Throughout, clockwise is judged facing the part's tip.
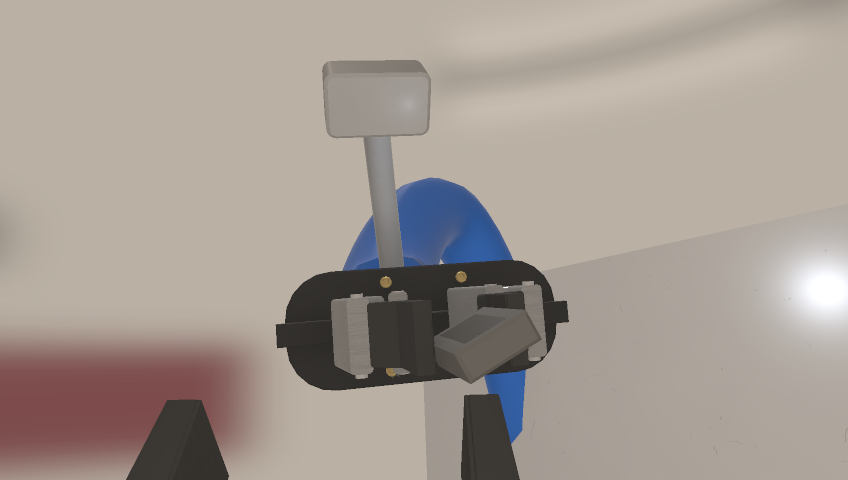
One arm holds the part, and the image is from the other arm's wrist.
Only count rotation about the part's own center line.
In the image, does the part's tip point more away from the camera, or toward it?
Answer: Toward
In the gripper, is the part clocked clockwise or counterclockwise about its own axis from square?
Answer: Counterclockwise
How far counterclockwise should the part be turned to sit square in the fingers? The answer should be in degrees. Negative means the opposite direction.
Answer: -25
